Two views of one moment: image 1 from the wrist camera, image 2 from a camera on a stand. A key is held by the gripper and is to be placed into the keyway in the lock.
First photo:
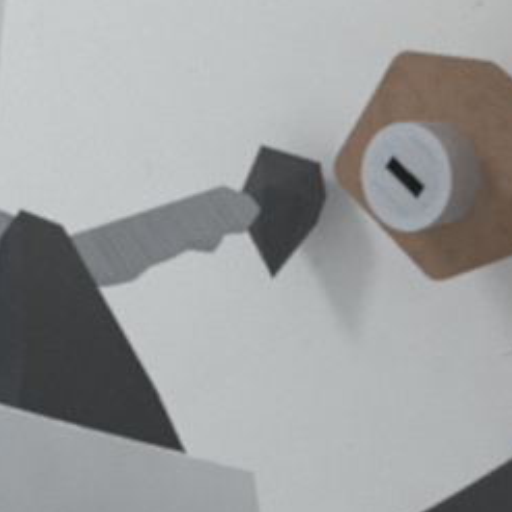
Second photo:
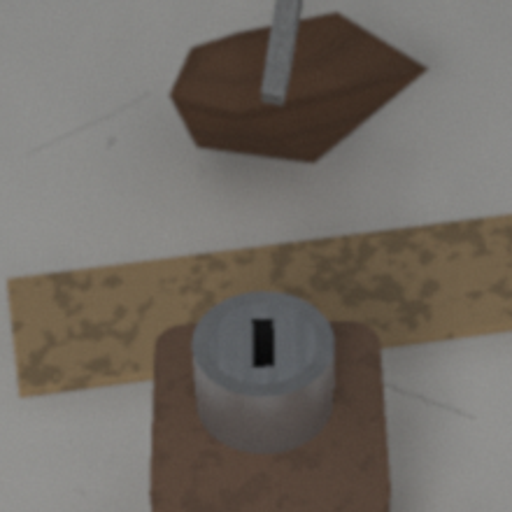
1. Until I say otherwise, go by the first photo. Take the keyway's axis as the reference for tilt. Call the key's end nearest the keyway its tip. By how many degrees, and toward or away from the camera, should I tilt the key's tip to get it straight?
4 degrees, away from the camera.

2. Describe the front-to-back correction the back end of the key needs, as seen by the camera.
Leaning toward the camera

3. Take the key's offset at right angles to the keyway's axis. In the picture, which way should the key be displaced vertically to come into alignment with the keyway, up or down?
Up

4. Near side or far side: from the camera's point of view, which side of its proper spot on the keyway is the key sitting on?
Far side

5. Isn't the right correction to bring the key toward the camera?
Yes

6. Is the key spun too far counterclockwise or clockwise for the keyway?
Clockwise

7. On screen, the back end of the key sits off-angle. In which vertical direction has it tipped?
Down
